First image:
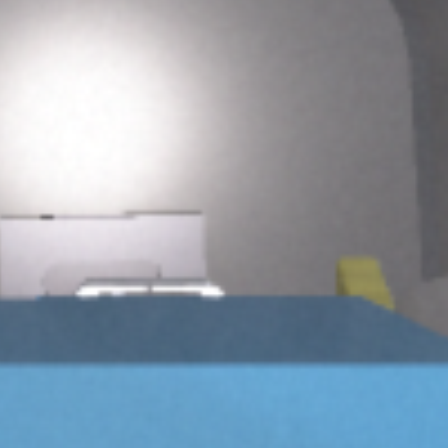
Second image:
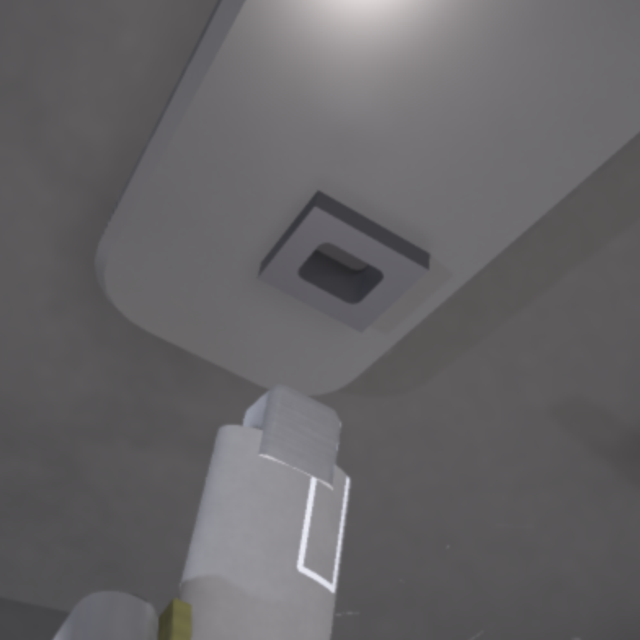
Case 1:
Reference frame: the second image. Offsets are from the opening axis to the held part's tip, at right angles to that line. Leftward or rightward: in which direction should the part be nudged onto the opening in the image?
Rightward
